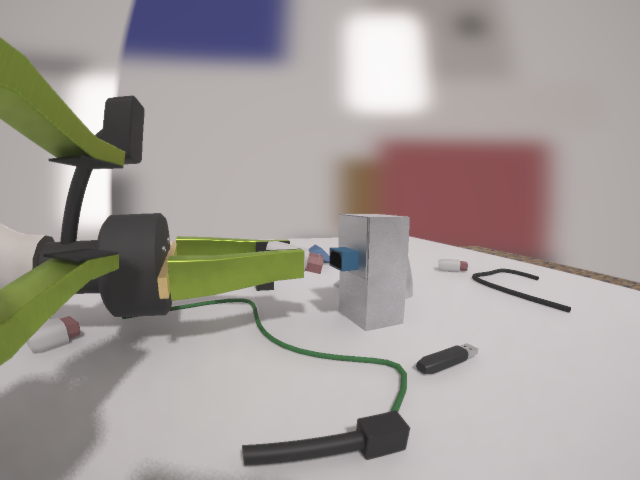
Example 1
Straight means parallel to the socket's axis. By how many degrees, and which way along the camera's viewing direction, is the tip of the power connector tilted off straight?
13.6° toward the camera

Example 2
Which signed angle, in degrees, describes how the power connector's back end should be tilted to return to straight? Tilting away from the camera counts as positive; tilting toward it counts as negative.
-13.6°

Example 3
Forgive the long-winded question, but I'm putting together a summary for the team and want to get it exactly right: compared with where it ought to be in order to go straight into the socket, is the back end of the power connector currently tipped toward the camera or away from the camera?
Away

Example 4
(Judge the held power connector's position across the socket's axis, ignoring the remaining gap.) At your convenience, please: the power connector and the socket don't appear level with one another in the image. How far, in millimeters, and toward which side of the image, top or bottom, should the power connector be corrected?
Toward the top, 3.2 mm

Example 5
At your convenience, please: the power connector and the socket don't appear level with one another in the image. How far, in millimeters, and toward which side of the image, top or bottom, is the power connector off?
Toward the bottom, 3.2 mm

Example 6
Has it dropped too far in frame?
Yes

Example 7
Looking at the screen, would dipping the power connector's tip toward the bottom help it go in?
No

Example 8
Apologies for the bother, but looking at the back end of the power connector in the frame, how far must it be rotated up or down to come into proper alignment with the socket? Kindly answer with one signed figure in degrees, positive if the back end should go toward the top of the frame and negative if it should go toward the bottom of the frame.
-16.9°

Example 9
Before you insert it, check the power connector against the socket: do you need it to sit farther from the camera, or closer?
Closer
